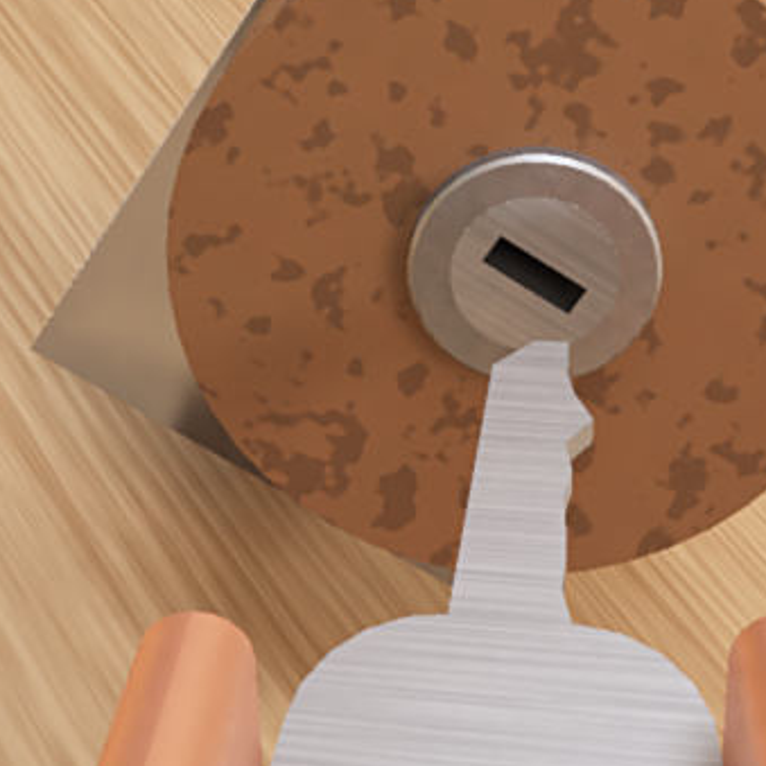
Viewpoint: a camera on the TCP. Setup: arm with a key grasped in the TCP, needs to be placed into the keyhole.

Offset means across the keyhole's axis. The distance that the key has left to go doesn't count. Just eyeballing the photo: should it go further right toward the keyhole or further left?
It should go further left.

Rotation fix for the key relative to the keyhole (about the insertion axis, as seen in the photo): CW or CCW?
CW

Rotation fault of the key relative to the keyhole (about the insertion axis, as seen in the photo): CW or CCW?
CCW

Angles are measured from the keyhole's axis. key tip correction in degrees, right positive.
-7

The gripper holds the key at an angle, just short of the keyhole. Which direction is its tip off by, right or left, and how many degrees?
Right, 7 degrees

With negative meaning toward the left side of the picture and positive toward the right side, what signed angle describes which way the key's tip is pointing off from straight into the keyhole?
+7°

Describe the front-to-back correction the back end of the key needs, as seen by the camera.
Leaning toward the camera

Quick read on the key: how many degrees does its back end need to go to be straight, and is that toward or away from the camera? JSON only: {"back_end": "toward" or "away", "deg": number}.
{"back_end": "toward", "deg": 10}

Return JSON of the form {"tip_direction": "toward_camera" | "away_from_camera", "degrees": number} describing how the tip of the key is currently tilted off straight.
{"tip_direction": "toward_camera", "degrees": 10}
